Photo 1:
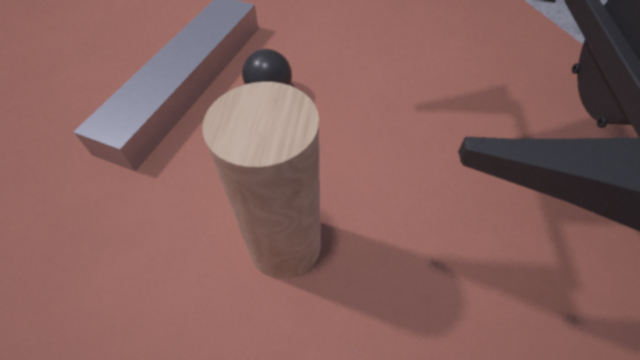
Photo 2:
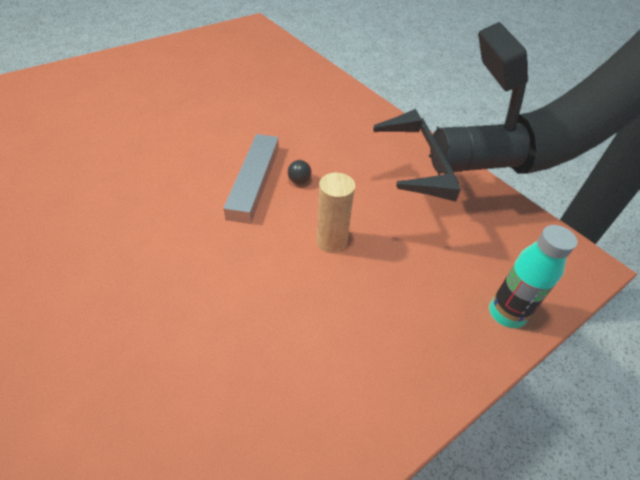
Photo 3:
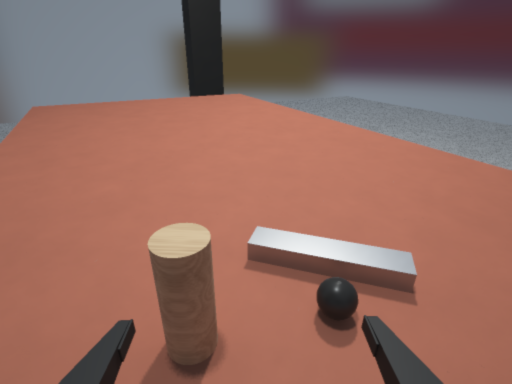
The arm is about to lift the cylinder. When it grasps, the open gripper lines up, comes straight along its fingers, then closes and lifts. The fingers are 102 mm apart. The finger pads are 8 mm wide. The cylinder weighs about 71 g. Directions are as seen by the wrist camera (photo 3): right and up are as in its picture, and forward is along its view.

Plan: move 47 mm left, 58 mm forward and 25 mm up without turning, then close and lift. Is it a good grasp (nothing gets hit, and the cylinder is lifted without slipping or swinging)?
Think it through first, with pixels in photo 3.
Open fingertips: (98, 244) and (257, 242)
Their height above the table: 94 mm
Way in: clear.
The fingers overlap it by 18 mm from their tips.
Width at the pads: 38 mm
Once gripped, the pads press on it about 5° from head-on.
Weight: about 71 g
Center of mass: (186, 295)
The pads can hold that.
Answer: Yes
